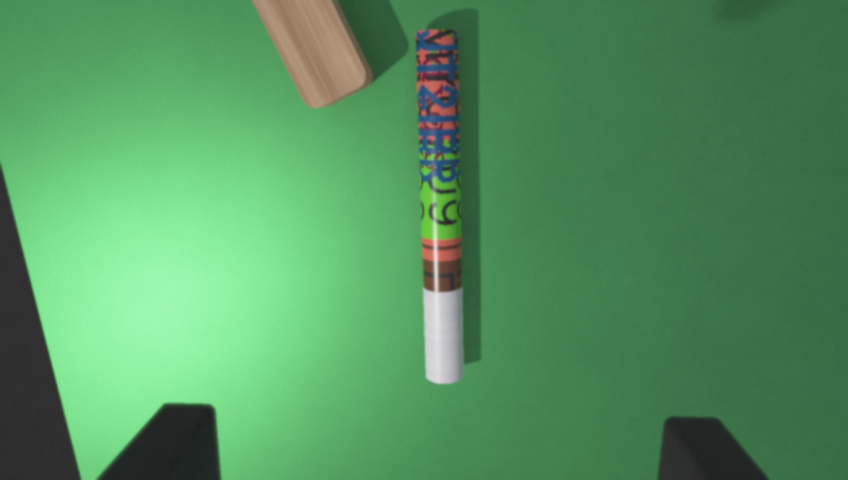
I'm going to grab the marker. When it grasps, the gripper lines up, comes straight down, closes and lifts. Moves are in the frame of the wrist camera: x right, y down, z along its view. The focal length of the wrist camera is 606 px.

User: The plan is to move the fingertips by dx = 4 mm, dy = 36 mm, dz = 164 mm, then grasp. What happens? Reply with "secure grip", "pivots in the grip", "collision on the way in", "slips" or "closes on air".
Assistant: closes on air
